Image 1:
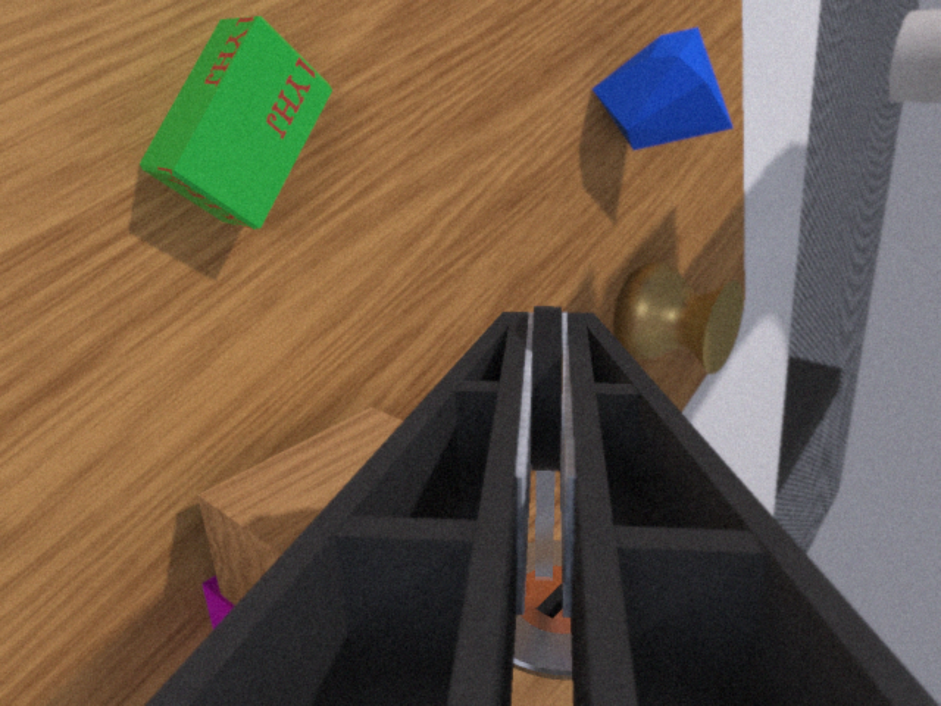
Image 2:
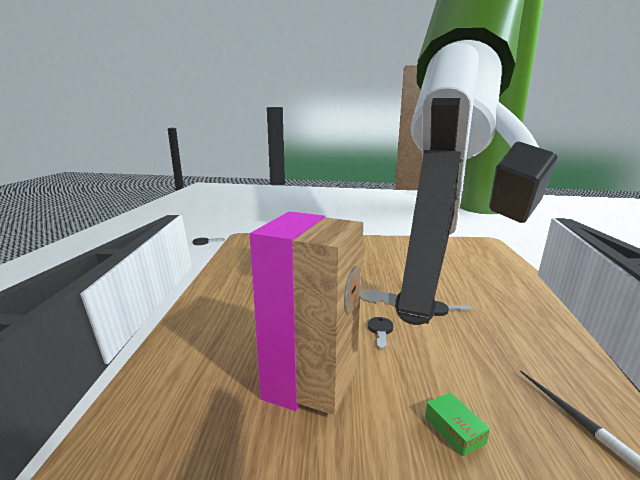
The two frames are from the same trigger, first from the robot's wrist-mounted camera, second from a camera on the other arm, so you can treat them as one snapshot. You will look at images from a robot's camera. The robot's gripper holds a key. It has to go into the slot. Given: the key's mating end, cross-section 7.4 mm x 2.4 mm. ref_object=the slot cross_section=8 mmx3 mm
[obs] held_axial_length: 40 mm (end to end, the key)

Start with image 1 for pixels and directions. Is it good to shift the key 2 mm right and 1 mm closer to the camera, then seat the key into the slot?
Not yet. Roll the key 35° clockwise, as seen from its tail end. Then make that move, and slide it straight in.
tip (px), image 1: [543, 574]
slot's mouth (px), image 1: [559, 597]
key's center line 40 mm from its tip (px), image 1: [547, 316]
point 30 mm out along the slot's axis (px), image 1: [564, 416]
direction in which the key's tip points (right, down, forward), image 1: [0.03, 0.91, 0.41]
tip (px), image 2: [359, 294]
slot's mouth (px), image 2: [353, 290]
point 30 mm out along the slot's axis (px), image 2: [408, 300]
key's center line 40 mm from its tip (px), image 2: [434, 309]
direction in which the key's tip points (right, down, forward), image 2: [-0.92, -0.13, 0.36]
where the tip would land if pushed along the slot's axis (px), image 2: [353, 293]
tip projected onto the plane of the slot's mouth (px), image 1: [543, 592]

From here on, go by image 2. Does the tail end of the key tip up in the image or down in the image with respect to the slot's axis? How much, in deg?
0°
